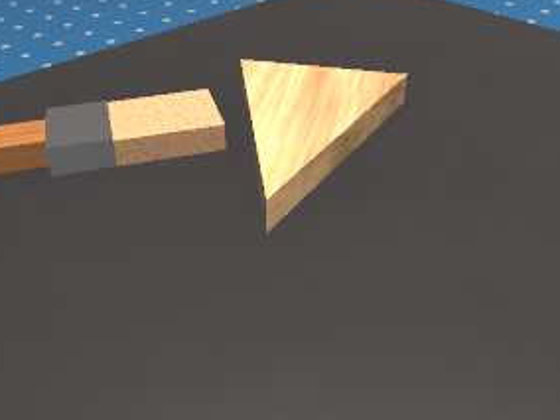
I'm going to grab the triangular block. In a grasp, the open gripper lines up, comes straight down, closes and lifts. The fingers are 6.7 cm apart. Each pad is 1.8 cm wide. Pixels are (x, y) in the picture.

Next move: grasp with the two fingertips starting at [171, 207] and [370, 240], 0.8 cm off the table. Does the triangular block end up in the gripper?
Yes
